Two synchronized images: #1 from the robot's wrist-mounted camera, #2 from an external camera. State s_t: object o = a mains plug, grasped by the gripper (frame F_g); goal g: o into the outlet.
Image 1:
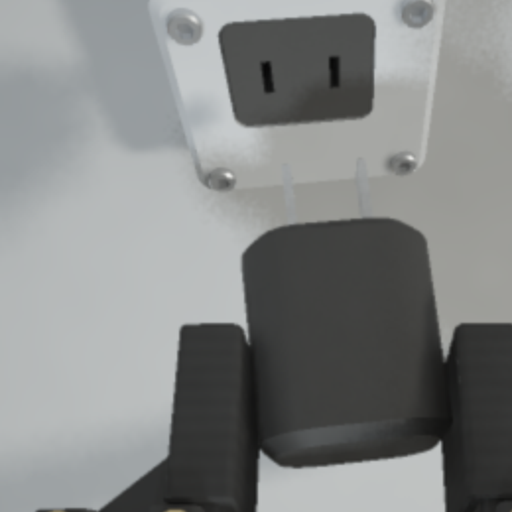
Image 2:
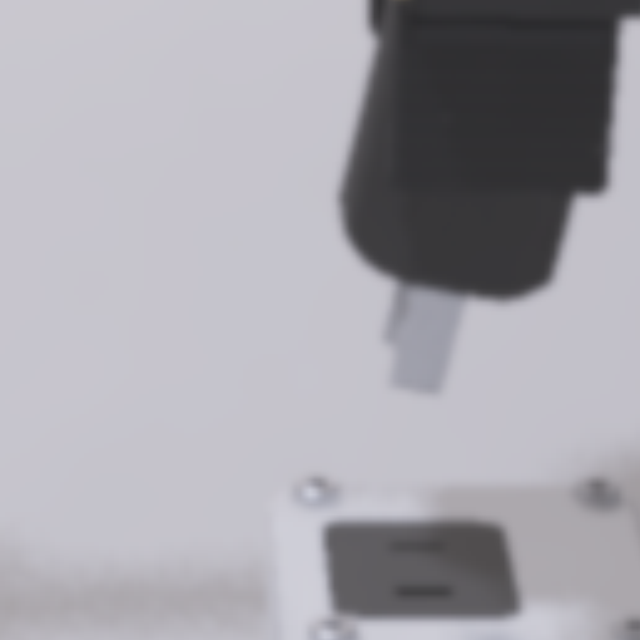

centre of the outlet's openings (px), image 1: (301, 75)
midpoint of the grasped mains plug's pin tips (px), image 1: (323, 170)
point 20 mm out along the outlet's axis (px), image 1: (312, 156)
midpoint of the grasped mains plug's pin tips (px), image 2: (410, 368)
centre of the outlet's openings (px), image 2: (419, 568)
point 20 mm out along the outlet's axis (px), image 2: (426, 415)
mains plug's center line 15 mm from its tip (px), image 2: (440, 252)
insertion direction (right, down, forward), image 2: [-0.03, 0.93, 0.36]
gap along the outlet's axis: 25.4 mm
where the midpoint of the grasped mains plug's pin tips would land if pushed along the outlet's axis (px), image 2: (402, 563)
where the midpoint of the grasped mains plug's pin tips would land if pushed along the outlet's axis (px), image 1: (307, 65)
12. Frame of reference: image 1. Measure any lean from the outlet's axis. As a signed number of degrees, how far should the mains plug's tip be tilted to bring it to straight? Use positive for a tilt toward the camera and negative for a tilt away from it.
-11°
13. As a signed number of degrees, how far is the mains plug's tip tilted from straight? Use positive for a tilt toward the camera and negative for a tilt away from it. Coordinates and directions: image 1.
+11°
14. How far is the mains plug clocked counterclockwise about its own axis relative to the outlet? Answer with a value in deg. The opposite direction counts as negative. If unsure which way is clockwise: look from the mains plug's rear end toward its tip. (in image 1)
0
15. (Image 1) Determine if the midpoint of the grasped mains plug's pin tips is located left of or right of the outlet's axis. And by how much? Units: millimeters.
1.5 mm right
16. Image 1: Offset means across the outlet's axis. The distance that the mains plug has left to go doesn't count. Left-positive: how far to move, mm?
1.5 mm
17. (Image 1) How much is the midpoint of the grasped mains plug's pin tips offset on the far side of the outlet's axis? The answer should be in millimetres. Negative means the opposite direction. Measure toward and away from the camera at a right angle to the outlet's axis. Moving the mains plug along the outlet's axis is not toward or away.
-1.9
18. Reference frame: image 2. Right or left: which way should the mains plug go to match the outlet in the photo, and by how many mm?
Right, 2.1 mm
